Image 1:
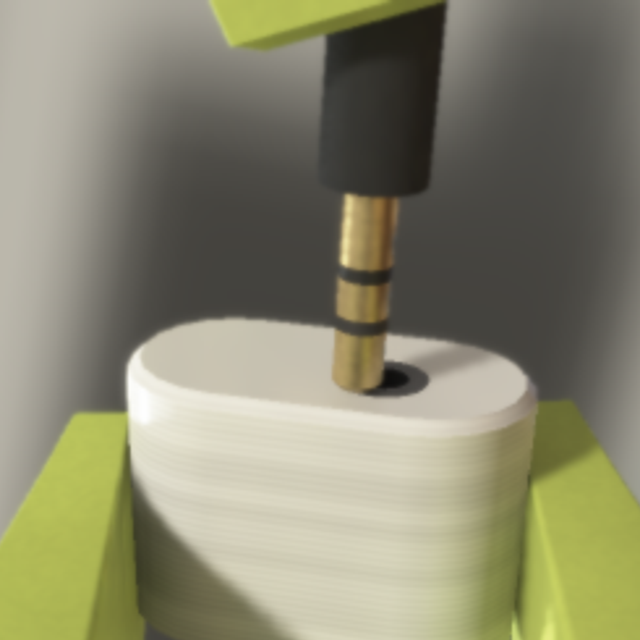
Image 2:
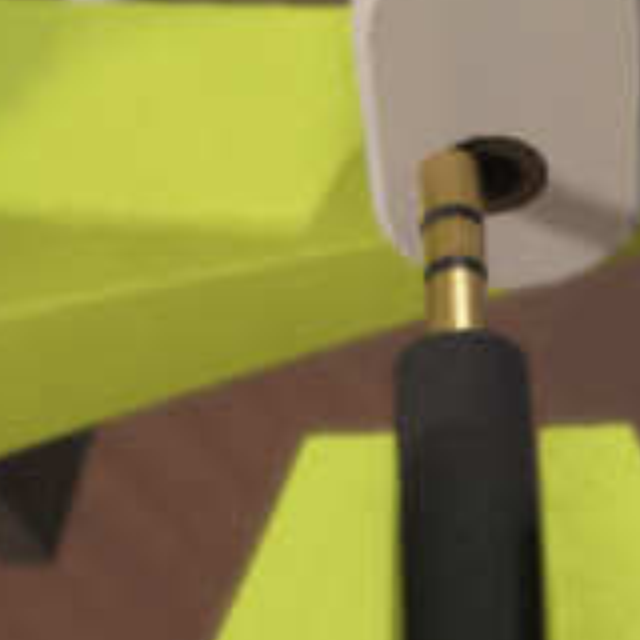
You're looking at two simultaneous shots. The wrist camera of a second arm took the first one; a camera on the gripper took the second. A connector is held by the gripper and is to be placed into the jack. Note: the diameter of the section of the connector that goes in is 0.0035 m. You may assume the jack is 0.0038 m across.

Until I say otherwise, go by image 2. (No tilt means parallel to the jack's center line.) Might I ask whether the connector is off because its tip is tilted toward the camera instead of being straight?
Yes
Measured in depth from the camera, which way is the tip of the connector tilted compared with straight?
Toward the camera
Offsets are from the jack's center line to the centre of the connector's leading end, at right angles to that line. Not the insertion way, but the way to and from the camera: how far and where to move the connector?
1.3 mm farther from the camera
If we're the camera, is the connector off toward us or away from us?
toward us
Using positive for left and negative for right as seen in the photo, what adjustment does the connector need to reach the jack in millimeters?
-2.3 mm
